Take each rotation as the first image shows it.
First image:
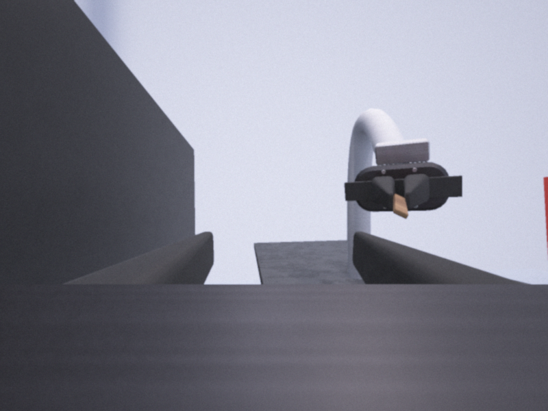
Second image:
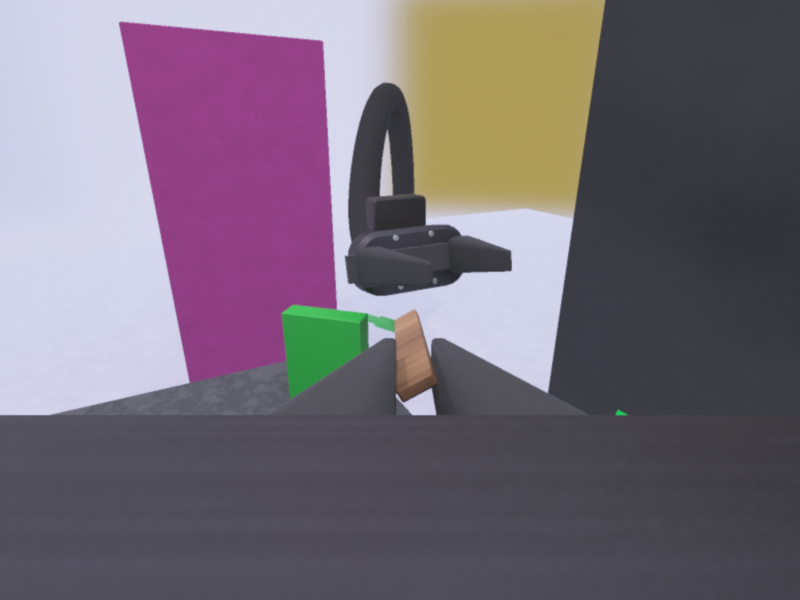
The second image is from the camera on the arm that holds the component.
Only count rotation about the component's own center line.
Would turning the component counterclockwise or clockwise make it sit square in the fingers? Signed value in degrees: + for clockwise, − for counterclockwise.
-29

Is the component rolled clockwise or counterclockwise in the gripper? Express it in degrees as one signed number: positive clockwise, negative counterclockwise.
29
